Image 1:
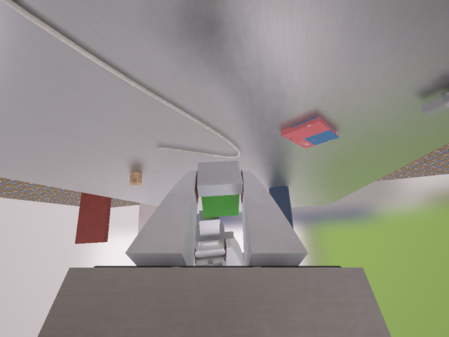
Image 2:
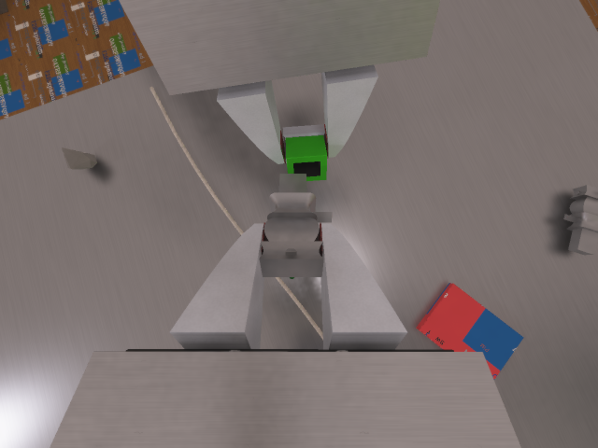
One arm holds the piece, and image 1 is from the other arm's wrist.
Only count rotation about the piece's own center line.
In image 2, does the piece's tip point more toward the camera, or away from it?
Away
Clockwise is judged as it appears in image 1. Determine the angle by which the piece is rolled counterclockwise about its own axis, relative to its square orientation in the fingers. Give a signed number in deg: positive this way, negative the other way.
0
